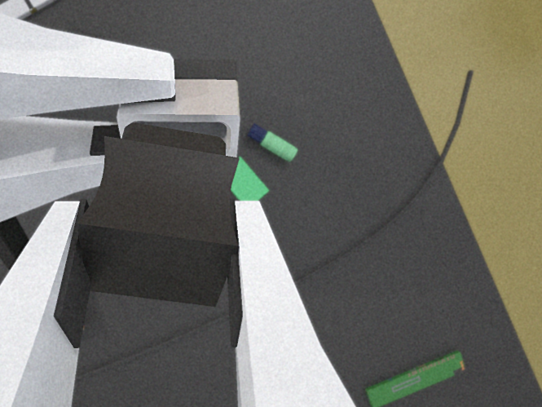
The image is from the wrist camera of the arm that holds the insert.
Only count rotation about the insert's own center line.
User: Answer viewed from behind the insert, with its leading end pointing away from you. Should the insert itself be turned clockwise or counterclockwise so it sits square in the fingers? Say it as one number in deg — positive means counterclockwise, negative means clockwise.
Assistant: 8
